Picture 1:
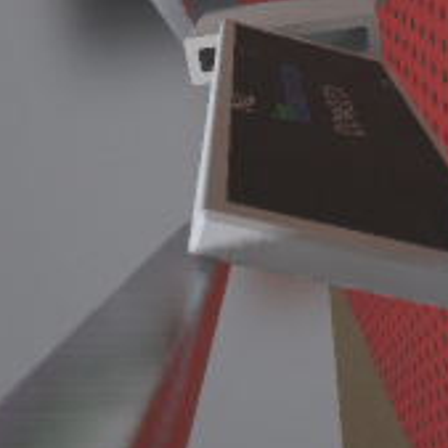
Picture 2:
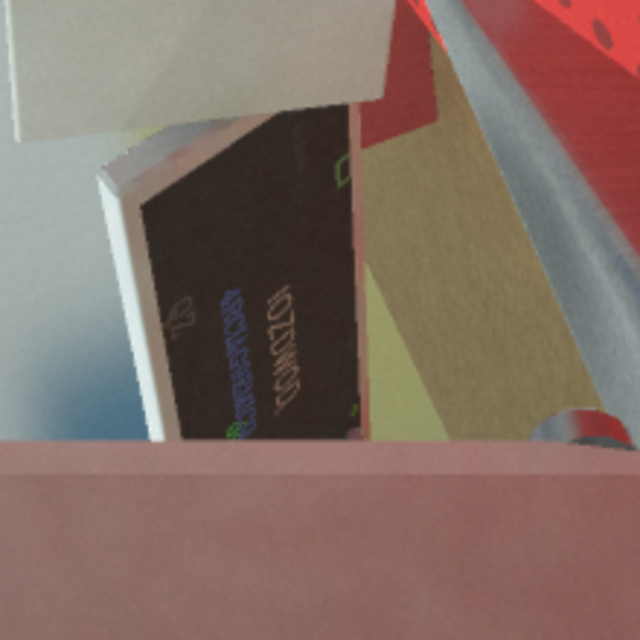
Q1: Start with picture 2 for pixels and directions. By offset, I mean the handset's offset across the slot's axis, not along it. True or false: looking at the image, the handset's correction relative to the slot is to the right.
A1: False
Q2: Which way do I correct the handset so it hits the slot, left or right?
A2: left
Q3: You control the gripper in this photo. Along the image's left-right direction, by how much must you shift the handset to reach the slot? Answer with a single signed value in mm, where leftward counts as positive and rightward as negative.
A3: +6 mm
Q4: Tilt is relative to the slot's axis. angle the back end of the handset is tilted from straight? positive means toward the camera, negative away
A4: -1.5°
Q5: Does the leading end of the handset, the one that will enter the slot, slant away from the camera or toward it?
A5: toward
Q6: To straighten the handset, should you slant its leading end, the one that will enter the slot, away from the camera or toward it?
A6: away
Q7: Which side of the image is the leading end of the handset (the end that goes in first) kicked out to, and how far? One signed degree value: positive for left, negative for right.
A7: 6.9°
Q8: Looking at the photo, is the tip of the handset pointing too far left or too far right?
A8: It's pointing too far left.
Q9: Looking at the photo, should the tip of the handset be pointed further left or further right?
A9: It should be pointed further right.
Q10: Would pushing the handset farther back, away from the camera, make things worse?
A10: Yes
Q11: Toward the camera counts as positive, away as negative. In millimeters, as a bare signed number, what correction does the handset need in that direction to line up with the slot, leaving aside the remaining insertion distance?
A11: 2
